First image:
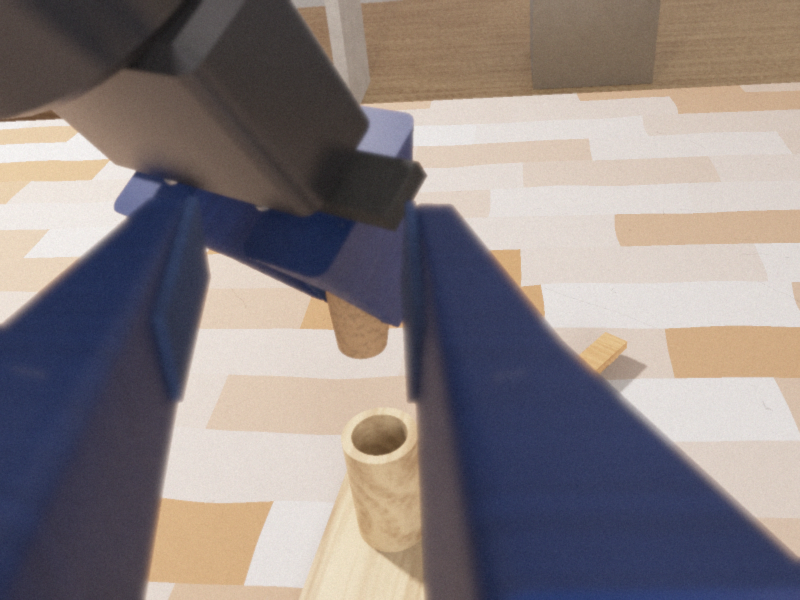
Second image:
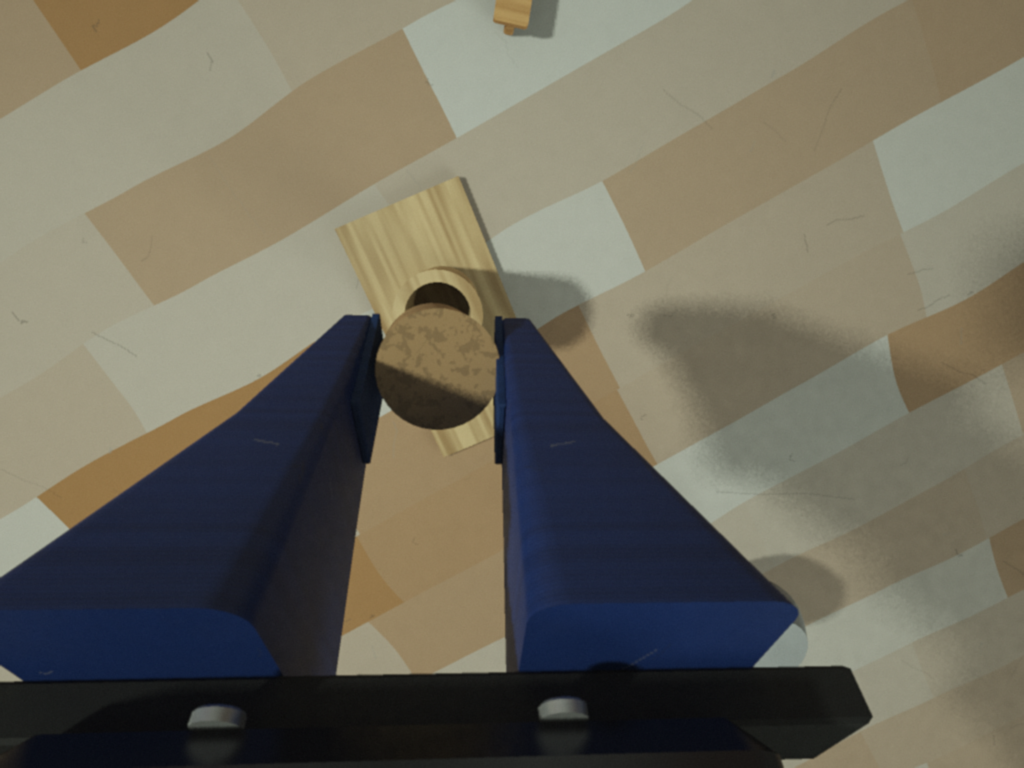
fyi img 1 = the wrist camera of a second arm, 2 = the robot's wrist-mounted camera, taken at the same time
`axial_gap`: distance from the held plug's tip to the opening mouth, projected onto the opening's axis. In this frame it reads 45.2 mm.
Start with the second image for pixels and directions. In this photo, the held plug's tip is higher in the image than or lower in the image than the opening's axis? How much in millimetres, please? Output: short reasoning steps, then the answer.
Tip at [429, 340], opening at [437, 315]
Gap along the axis ≈ 45.2 mm
Pushed straight in, it lands at [437, 318]
Its miss has a component of 3.2 px down in the image
Scale that way ≈ 3.08 px/mm
Offset = 3.2 / 3.08 = 1.0 mm
So: Lower, 1.0 mm
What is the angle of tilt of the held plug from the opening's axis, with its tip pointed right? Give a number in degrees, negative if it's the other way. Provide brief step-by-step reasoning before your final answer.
Tip at [429, 340]
30 mm back along its center line: [436, 362]
If it were straight, that would be at [421, 363]
The difference has a component of 15.4 px right
At about 5.22 px/mm, that's 15.4 / 5.22 = 3.0 mm
Its back end leans asin(3.0 / 30) = 6° that way, so its tip points left
So: -6
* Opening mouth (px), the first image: [379, 434]
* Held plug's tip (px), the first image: [362, 342]
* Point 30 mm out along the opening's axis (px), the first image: [369, 374]
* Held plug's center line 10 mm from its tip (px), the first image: [360, 319]
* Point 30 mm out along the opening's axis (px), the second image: [433, 327]
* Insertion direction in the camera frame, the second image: [-0.08, -0.24, 0.97]
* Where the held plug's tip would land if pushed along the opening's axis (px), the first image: [377, 435]
